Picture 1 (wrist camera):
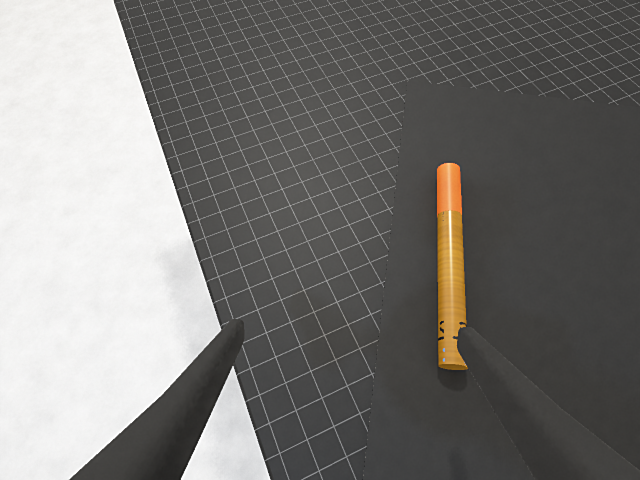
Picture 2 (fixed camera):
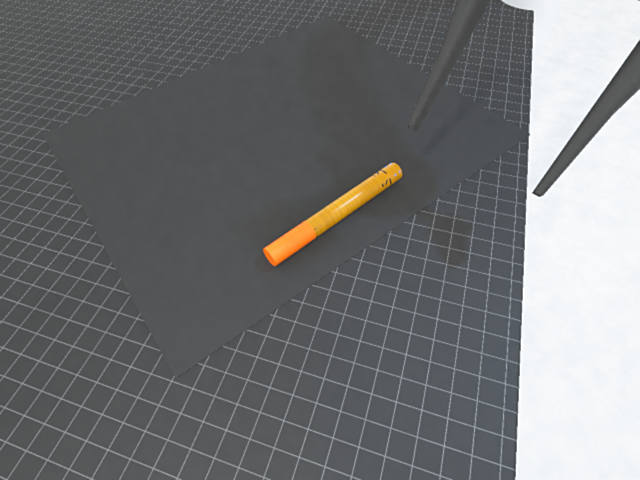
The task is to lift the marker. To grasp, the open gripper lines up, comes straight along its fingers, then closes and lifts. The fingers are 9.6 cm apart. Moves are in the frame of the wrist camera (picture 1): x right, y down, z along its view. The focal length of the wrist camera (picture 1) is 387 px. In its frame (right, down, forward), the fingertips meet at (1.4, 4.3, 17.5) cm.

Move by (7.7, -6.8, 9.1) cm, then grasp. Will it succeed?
Yes.

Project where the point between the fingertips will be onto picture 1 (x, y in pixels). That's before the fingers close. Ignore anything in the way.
(451, 202)

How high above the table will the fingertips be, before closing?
1.2 cm
